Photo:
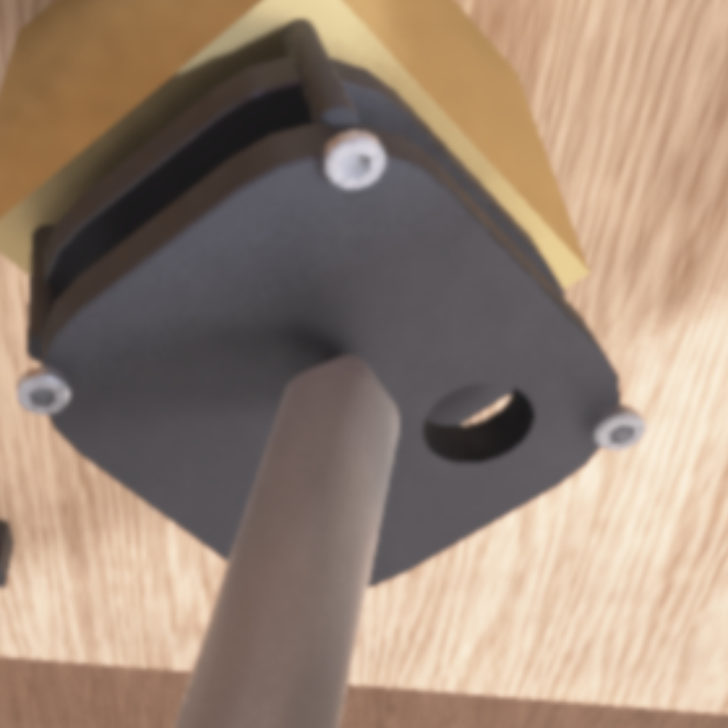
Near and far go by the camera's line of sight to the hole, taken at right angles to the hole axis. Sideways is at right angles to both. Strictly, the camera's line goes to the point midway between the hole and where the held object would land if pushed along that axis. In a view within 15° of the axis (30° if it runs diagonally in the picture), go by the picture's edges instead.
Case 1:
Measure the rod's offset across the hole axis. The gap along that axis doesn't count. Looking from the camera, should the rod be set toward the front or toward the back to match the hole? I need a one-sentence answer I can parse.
It should be set toward the back.

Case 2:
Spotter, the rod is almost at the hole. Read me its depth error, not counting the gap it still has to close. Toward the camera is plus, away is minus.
+18 mm

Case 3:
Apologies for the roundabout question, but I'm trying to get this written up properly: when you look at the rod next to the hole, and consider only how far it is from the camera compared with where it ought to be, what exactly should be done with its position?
Move it farther from the camera

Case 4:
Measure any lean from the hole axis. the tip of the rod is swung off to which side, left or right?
right

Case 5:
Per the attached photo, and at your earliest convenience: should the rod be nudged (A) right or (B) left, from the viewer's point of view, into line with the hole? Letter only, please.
A

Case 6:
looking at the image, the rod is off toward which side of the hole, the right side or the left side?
the left side
